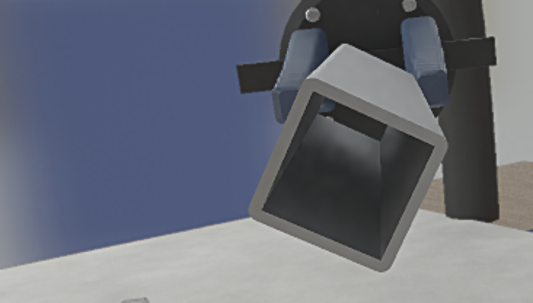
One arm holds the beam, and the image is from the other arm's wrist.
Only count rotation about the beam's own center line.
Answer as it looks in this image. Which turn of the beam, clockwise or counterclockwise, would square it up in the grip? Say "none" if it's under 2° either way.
counterclockwise
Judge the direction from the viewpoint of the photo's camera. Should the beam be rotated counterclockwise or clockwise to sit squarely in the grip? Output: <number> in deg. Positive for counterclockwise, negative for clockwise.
31
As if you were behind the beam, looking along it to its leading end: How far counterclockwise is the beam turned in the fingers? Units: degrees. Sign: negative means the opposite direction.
31
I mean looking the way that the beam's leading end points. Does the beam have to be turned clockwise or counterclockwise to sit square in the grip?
clockwise
